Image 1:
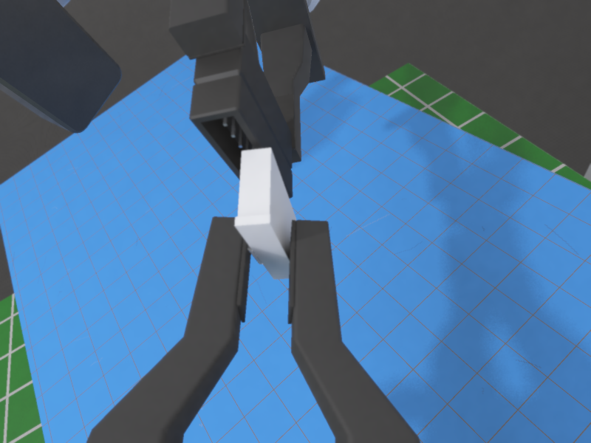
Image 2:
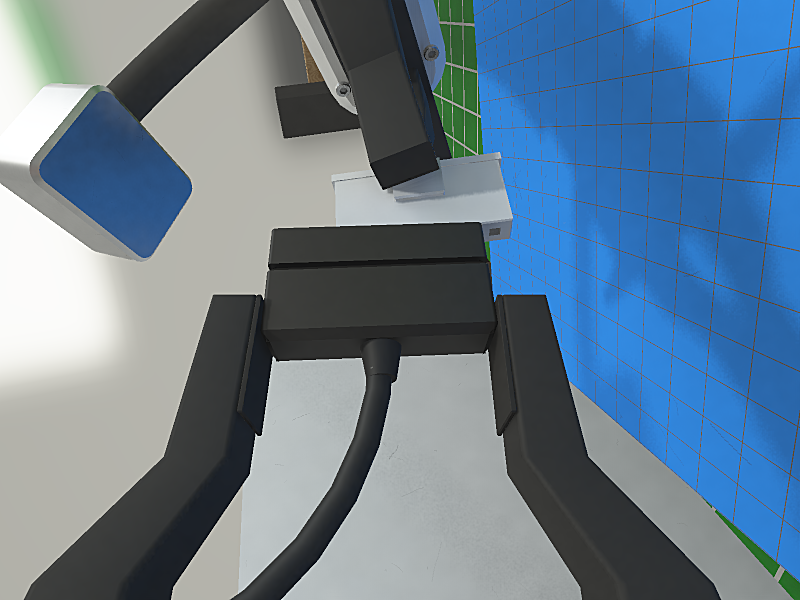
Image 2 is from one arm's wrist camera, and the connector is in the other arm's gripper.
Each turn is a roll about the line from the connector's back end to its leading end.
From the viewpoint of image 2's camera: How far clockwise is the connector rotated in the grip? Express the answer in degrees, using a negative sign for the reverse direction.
12
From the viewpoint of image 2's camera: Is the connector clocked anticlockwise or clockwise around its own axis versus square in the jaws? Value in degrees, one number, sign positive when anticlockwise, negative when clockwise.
-12
